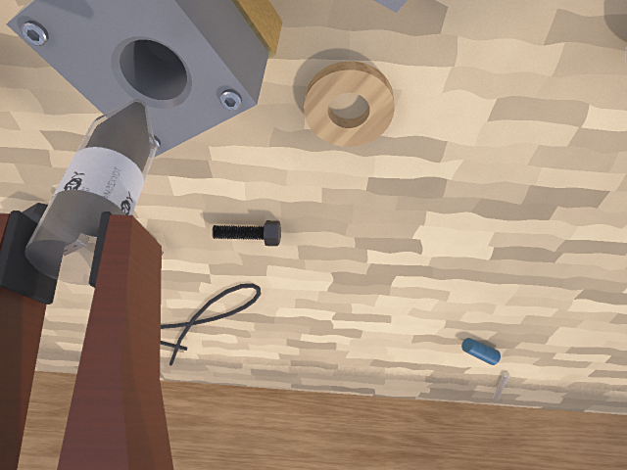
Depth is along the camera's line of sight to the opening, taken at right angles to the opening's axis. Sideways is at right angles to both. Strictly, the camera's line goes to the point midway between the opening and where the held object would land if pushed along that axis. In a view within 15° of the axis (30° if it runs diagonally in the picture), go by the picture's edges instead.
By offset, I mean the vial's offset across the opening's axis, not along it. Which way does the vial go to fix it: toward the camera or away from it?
Away from the camera, 4 mm.
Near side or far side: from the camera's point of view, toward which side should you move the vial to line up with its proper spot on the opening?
Far side
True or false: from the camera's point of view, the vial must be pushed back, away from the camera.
True
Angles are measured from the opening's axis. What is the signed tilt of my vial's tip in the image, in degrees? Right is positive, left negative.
-2°
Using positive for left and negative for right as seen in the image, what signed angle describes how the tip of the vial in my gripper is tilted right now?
2°
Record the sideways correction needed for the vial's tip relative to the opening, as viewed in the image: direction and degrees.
Right, 2°
